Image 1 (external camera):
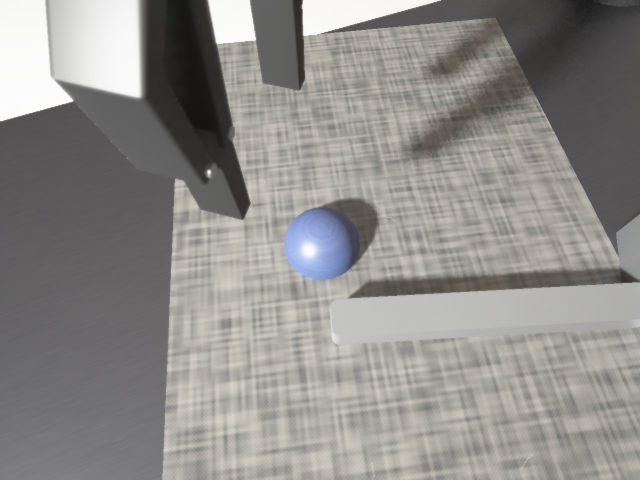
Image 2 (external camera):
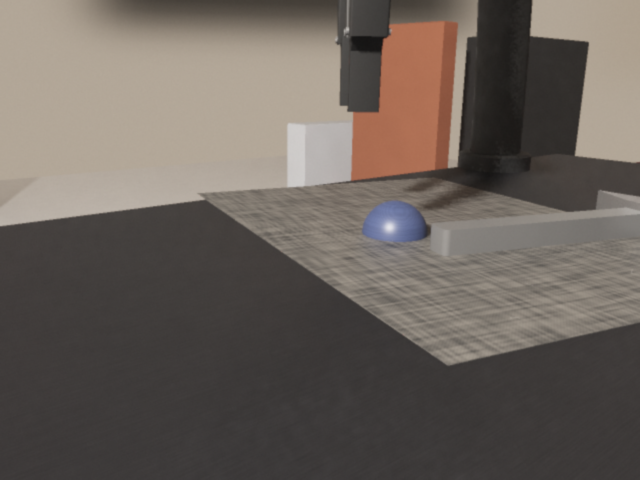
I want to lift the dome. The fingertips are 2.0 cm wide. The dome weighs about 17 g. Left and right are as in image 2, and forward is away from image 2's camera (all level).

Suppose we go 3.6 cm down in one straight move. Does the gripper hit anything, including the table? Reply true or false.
false
